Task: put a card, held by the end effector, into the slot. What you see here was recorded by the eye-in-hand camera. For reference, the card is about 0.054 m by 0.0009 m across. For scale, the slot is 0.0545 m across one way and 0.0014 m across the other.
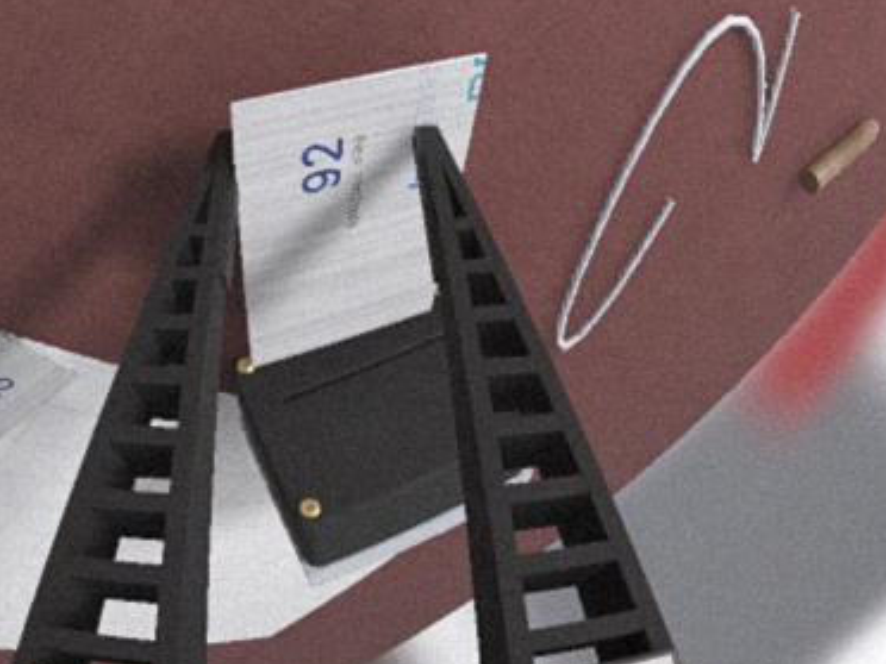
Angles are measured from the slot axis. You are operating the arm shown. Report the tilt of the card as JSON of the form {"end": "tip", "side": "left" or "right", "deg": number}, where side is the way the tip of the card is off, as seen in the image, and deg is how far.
{"end": "tip", "side": "left", "deg": 4.9}

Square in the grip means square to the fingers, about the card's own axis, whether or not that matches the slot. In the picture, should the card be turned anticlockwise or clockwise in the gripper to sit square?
clockwise

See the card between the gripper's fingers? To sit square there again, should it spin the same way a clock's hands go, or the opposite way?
It should spin the same way as a clock's hands, by 21.7°.

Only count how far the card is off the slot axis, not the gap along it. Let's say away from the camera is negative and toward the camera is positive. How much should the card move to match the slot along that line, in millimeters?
-2.3 mm

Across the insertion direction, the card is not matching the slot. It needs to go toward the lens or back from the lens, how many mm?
Back from the lens, 2.3 mm.

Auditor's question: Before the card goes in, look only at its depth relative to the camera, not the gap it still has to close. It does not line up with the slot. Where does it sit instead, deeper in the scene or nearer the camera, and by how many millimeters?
Nearer the camera, 2.3 mm

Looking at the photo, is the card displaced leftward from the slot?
Yes
